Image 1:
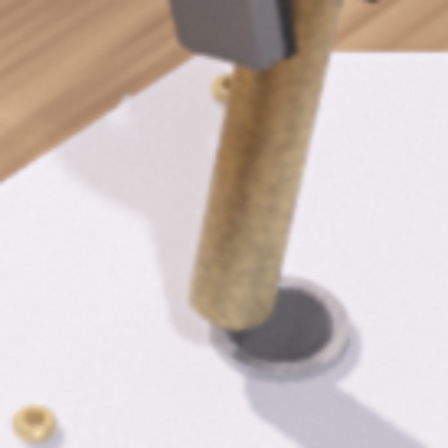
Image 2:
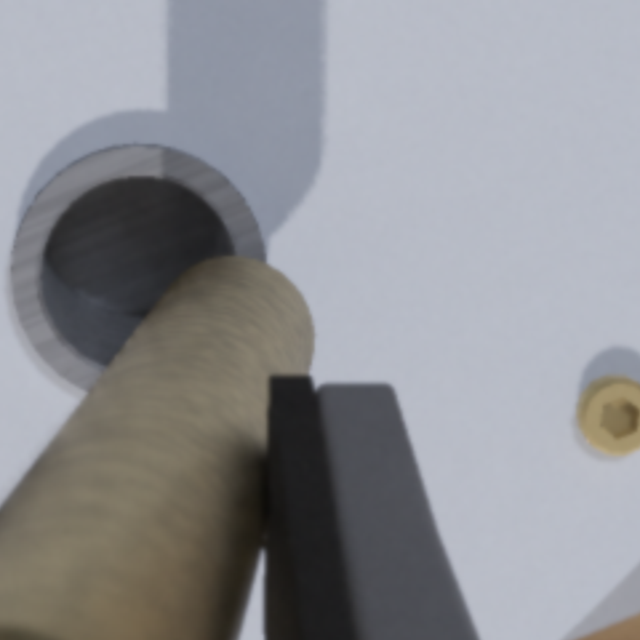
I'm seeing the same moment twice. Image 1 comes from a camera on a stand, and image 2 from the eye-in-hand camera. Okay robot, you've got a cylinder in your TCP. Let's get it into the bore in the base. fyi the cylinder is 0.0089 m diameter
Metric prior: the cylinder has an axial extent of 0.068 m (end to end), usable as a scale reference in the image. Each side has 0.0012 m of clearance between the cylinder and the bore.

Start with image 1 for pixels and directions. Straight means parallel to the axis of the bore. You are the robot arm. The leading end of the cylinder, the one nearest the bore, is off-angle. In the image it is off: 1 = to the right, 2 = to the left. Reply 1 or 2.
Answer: 2

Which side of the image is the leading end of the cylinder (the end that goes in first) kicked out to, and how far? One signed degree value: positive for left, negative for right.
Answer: 7.0°

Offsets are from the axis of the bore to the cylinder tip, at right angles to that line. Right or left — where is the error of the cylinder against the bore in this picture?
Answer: Left

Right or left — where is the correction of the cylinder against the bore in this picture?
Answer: Right

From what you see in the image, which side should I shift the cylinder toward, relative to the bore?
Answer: The right

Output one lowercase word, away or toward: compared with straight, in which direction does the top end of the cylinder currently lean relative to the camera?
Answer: away

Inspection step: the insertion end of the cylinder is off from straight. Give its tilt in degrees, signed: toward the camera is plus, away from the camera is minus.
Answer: 5.9°

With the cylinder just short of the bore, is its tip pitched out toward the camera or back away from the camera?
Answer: Out toward the camera

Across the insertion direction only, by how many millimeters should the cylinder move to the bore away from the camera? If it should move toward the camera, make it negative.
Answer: +2.3 mm

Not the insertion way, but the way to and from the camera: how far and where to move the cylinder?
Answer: 2.3 mm farther from the camera

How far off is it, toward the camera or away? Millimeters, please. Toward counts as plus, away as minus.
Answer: +2.3 mm
